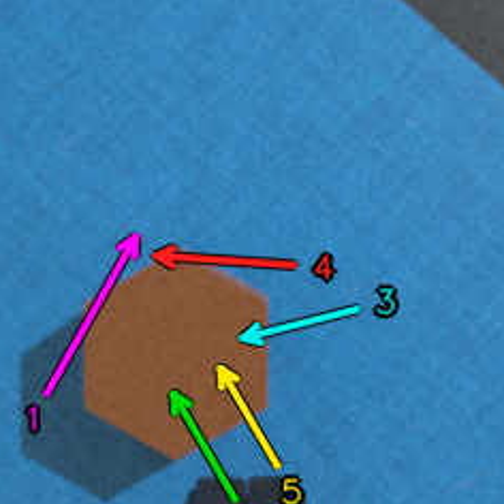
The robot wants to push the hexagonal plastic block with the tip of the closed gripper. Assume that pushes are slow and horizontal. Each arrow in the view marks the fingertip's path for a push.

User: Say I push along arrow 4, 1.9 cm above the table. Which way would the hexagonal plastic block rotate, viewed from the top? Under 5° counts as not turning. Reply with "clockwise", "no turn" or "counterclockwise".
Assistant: counterclockwise
